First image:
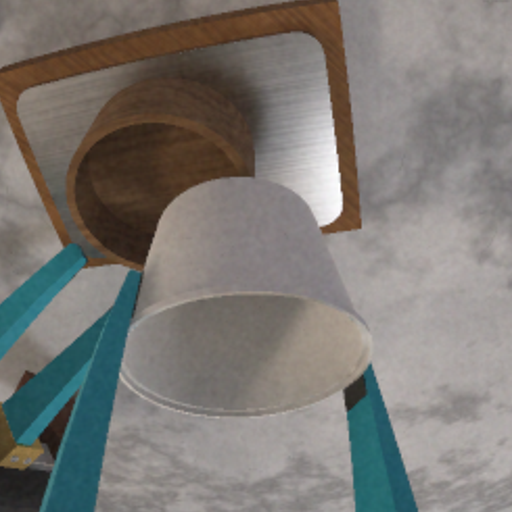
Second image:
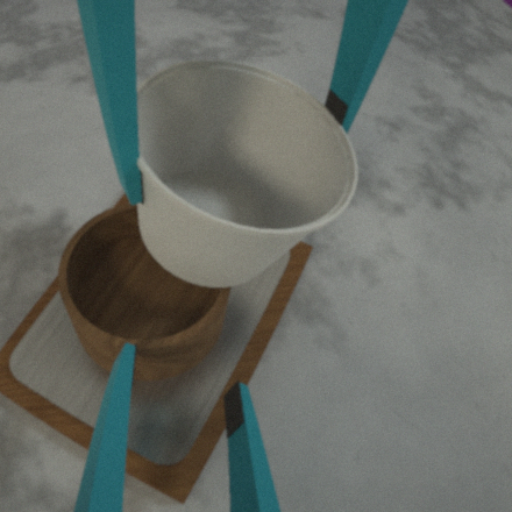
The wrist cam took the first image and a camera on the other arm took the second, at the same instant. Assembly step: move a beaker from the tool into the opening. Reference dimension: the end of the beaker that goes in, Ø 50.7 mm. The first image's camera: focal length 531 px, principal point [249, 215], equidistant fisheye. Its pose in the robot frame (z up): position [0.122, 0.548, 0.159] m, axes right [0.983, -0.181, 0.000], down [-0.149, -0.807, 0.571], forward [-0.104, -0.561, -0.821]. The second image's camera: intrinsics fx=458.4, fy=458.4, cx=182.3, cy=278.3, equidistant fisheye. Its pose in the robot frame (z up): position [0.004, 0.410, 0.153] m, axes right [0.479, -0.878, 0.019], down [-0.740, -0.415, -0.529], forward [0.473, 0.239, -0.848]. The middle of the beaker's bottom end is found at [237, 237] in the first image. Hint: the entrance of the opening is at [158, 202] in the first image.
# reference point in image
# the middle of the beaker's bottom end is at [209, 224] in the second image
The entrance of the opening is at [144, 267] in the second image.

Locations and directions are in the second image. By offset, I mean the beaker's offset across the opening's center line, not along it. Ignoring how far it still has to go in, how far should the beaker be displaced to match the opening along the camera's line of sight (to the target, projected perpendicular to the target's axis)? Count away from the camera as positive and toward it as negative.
-14.4 mm
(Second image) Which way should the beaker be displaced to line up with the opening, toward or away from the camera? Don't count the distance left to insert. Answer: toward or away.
toward
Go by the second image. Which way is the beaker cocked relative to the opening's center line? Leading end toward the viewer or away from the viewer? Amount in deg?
Away, 4°
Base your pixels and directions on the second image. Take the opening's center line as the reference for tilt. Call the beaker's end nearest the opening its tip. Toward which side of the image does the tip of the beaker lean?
Left
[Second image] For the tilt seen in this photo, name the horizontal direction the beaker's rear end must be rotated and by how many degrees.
Left, 10°
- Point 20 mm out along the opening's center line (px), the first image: [148, 239]
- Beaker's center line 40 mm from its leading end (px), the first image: [242, 345]
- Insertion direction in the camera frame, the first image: [0.00, -0.57, 0.82]
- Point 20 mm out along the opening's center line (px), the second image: [141, 232]
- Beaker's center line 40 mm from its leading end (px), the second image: [241, 148]
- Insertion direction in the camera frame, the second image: [-0.02, 0.53, 0.85]
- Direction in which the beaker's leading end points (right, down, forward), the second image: [-0.19, 0.46, 0.87]
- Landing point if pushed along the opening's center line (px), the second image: [208, 236]
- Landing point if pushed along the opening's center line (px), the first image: [237, 224]
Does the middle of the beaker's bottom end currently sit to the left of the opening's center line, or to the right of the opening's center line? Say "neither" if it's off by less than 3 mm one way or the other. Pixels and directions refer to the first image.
Right
